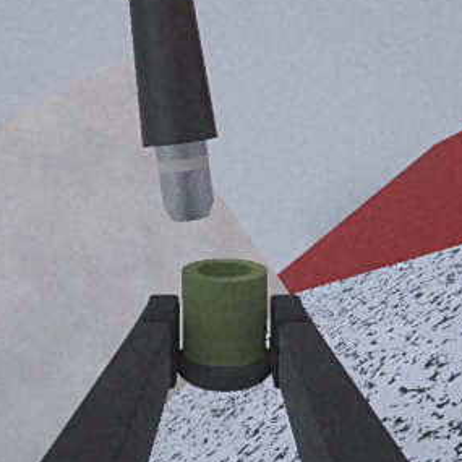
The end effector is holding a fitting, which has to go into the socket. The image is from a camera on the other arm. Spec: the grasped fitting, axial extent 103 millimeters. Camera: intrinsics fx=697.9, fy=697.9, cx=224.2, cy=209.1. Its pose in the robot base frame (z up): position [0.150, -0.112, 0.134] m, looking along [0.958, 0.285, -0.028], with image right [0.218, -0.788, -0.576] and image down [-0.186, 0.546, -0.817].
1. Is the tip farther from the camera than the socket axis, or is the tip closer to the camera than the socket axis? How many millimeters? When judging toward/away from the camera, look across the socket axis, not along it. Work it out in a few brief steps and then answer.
Tip at (190, 217), socket at (224, 269)
Gap along the axis ≈ 10.8 mm
Pushed straight in, it lands at (190, 257)
Its miss has a component of 12.2 px farther from the camera
Scale that way ≈ 1.04 px/mm
Offset = 12.2 / 1.04 = 11.7 mm
=> Farther, 11.7 mm
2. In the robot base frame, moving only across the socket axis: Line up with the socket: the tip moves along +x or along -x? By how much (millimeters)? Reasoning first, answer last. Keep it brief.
Move right ≈ 8.6 mm, along [0.24, -0.78, -0.57]
Move farther from the camera ≈ -11.8 mm, along [0.97, 0.20, 0.14]
x: 8.6 × 0.24 + -11.8 × 0.97 = -9.4 mm
=> -x, 9.4 mm
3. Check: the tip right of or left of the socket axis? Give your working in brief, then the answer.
Tip at (190, 217), socket at (224, 269)
Gap along the axis ≈ 10.8 mm
Pushed straight in, it lands at (190, 257)
Its miss has a component of 33.7 px left
Scale that way ≈ 3.91 px/mm
Offset = 33.7 / 3.91 = 8.6 mm
=> Left
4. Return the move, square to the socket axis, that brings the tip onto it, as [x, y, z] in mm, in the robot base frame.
[-9.3, -9.1, -6.6]
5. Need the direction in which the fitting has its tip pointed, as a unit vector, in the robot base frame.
[0.01, 0.48, -0.88]
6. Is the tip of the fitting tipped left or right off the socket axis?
Right
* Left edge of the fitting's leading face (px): (172, 219)
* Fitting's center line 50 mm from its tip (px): (163, 21)
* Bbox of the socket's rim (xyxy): [197, 262, 252, 277]
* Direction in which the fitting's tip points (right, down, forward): [0.12, 0.98, 0.17]
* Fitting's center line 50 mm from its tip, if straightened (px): (188, 19)
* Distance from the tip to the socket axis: 14.6 mm
